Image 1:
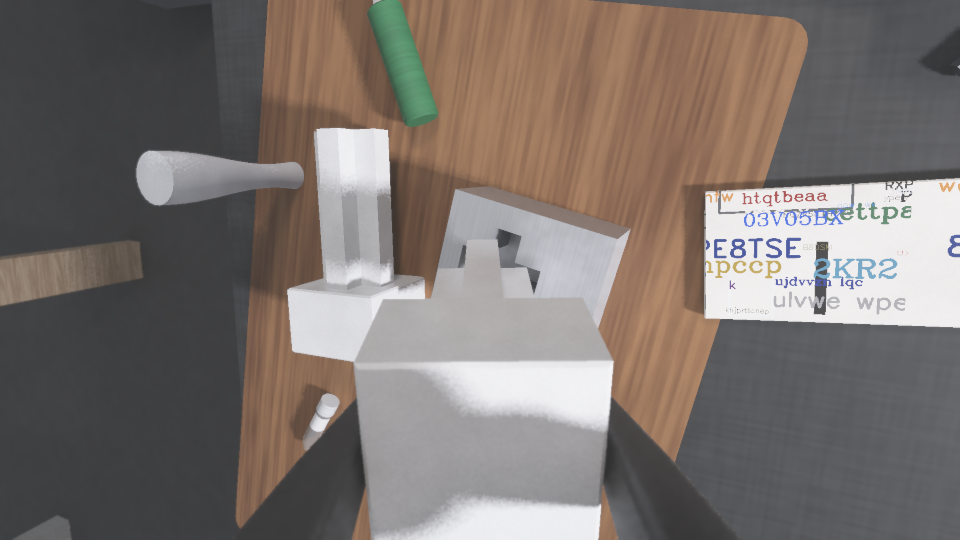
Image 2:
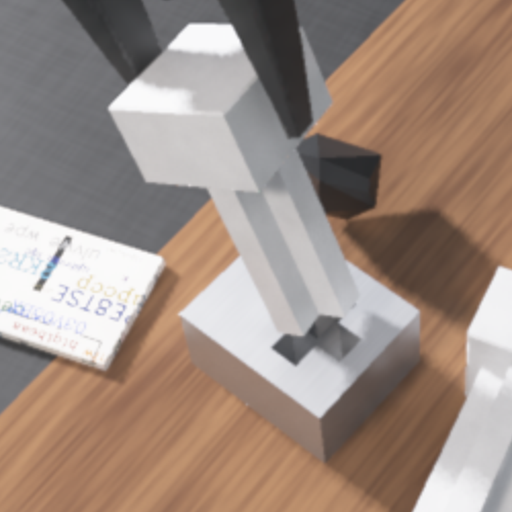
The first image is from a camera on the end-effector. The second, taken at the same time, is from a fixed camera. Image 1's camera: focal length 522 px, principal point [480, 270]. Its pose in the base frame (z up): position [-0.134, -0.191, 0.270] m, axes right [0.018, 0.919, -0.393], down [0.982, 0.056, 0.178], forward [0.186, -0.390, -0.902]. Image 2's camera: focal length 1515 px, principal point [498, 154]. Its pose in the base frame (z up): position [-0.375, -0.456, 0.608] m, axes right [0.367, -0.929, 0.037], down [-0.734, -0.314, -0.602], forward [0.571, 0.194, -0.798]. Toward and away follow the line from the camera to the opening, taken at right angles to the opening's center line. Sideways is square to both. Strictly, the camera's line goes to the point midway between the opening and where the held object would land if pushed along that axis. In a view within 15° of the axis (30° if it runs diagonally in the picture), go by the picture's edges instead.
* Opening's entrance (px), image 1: [497, 271]
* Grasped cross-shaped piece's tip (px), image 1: [482, 281]
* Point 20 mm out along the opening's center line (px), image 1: [480, 280]
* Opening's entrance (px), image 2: [314, 324]
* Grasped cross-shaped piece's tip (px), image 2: [314, 301]
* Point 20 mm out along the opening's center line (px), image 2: [312, 300]
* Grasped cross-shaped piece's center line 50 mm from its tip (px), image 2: [272, 211]
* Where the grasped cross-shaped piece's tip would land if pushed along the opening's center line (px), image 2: [317, 322]
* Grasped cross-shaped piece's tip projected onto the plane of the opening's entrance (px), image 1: [496, 274]
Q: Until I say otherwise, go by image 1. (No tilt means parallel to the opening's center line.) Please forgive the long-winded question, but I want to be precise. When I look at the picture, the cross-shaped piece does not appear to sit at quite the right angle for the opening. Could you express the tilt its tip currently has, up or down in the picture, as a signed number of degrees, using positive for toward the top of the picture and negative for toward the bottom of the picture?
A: +18°
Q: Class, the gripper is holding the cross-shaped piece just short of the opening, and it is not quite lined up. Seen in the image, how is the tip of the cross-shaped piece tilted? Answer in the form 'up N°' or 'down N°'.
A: up 18°
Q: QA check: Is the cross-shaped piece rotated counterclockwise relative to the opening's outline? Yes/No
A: Yes
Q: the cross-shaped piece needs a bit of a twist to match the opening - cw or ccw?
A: cw
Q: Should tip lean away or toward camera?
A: toward
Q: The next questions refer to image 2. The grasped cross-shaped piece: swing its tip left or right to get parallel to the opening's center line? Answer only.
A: Left
